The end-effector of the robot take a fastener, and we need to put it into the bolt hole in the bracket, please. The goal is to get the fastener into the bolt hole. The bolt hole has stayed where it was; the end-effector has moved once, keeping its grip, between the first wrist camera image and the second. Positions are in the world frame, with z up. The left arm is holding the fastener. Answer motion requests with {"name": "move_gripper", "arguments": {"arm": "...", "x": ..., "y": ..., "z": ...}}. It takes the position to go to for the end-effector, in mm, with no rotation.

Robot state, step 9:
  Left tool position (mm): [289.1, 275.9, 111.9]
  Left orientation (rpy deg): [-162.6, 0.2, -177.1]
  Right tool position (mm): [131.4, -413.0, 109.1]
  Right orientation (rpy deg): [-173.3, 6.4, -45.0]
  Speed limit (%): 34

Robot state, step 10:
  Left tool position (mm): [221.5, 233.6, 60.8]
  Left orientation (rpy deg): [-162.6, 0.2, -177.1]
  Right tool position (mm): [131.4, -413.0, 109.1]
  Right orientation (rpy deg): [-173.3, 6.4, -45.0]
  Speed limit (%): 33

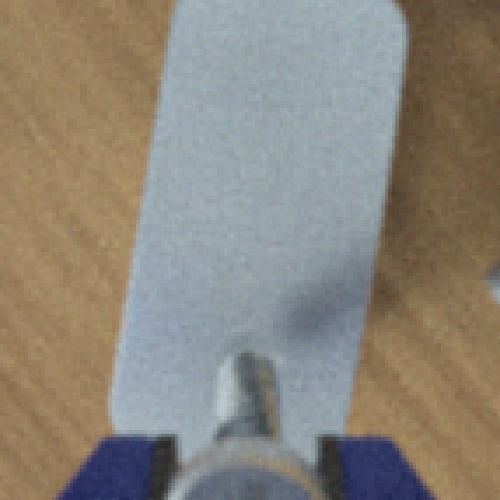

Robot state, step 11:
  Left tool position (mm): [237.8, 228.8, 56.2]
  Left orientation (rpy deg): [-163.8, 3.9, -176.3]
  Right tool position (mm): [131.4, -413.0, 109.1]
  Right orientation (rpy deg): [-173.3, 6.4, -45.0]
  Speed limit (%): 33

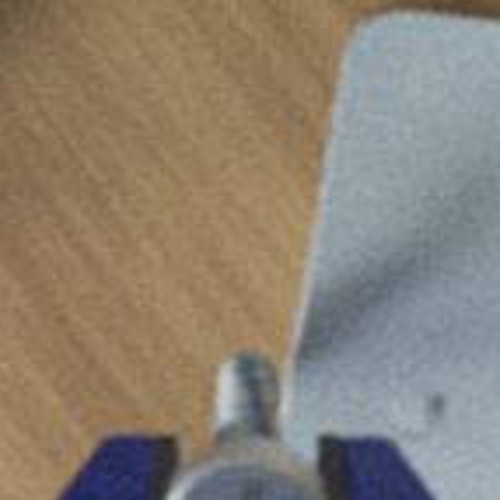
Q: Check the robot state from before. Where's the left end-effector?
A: [237.8, 228.8, 56.2]
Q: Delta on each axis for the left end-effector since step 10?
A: [16.3, -4.8, -4.6]
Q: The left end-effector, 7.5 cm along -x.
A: {"name": "move_gripper", "arguments": {"arm": "left", "x": 162.8, "y": 228.8, "z": 56.2}}
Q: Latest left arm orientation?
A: [-163.8, 3.9, -176.3]
